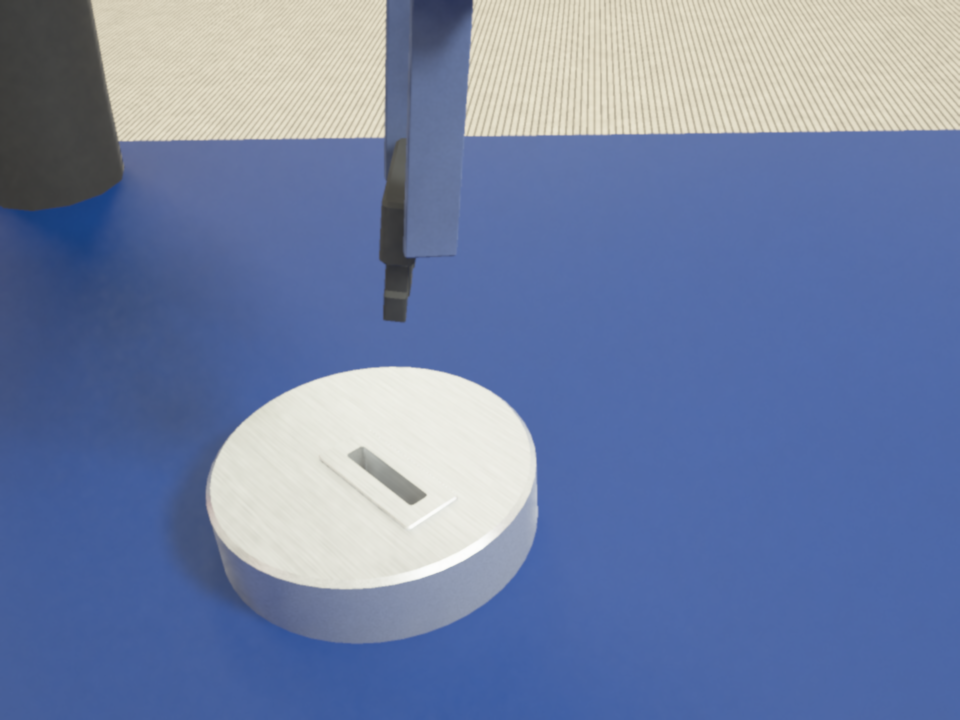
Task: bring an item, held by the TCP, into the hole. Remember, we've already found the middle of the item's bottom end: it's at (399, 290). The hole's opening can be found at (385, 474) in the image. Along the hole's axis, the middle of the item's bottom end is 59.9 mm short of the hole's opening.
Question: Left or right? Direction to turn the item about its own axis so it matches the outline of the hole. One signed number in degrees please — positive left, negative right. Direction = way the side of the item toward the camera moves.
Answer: -44.4
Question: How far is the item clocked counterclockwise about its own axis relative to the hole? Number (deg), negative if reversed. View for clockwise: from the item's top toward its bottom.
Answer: -44.4
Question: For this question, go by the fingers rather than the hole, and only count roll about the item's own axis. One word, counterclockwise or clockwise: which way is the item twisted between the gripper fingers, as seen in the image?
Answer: clockwise
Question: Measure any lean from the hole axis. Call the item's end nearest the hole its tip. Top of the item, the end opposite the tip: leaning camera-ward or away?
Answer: Camera-ward
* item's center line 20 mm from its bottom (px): (403, 226)
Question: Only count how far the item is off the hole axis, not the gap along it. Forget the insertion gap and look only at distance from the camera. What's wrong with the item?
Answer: Too far from the camera.
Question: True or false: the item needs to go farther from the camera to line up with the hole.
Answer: False
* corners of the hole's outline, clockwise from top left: (345, 455), (362, 445), (428, 495), (411, 506)
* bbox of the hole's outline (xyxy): [345, 445, 428, 506]
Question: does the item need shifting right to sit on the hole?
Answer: no
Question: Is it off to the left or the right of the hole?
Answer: right
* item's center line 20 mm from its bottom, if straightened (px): (391, 223)
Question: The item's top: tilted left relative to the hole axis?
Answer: no
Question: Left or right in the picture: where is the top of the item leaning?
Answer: Right
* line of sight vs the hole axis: 49.0°
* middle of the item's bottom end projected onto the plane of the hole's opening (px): (419, 459)
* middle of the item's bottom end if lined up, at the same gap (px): (361, 303)
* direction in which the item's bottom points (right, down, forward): [-0.10, 0.78, 0.62]
